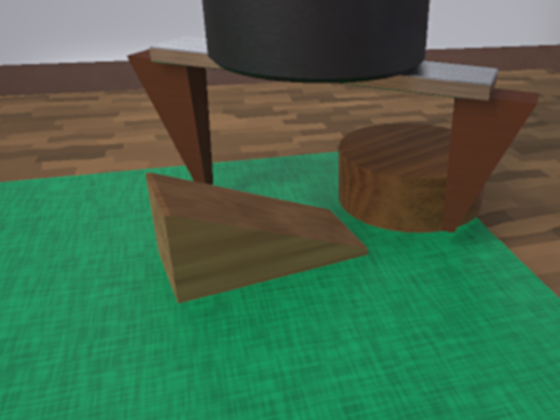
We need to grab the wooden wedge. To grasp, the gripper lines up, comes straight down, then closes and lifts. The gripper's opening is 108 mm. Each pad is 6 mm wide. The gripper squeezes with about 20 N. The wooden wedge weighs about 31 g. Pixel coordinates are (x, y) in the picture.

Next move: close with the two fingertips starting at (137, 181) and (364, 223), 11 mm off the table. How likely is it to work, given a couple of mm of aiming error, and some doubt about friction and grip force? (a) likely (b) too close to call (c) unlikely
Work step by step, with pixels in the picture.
Way in: clear.
The fingers overlap it by 6 mm from their tips.
They meet a corner or a slope.
That's too steep for friction to hold.
Answer: c
